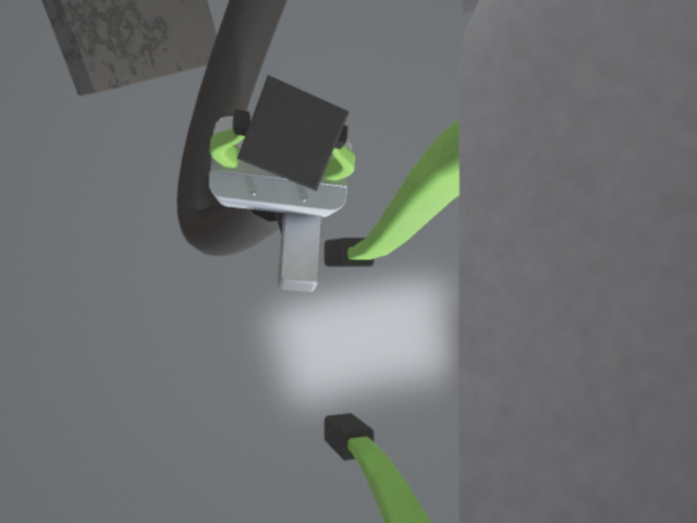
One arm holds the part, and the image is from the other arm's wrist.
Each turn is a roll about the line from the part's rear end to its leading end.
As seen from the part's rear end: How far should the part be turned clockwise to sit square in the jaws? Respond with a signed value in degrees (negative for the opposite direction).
15
